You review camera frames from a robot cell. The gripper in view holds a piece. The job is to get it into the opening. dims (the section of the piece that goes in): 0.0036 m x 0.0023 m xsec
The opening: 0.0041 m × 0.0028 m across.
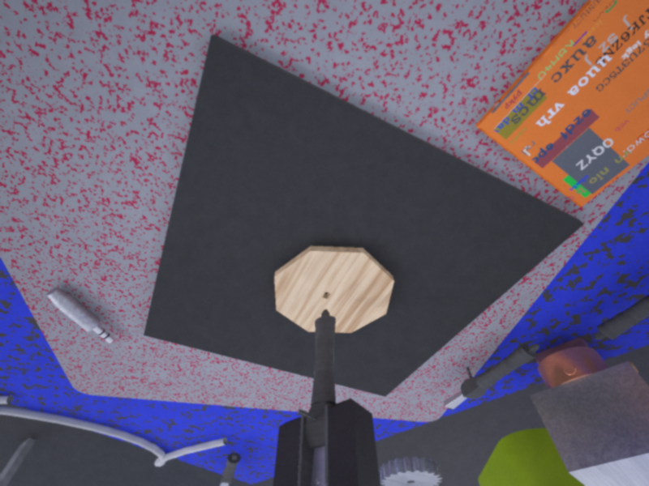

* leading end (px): (325, 309)
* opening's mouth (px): (326, 295)
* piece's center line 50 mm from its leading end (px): (322, 436)
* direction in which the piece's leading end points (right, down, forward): [0.02, -0.70, 0.71]
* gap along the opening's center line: 6.5 mm
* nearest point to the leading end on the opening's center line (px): (326, 306)
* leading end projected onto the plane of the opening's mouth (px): (325, 298)
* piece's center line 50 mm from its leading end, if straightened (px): (326, 429)

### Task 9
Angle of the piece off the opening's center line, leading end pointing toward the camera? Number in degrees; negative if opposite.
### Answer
7

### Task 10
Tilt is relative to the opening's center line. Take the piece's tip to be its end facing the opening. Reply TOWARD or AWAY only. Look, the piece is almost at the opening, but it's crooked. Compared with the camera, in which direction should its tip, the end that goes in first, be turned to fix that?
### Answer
AWAY

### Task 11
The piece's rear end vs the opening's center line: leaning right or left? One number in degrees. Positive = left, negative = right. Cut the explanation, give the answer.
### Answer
1

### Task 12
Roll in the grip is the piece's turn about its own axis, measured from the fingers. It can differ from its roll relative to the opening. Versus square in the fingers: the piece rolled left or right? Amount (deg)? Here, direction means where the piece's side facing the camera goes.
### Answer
Can't tell exactly from this view: somewhere between 20 degrees left and 23 degrees right. I'd look again from closer, or from another side.

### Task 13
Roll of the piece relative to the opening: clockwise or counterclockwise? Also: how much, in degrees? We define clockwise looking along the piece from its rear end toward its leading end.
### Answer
Hard to tell from this view: somewhere between 34 degrees clockwise and 9 degrees counterclockwise. I'd look again from closer, or from another side.

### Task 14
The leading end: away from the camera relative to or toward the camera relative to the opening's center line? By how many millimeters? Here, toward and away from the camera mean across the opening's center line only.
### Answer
away, 2.3 mm

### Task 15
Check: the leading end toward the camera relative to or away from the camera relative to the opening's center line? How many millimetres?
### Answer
away, 2.3 mm
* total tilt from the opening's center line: 7 degrees
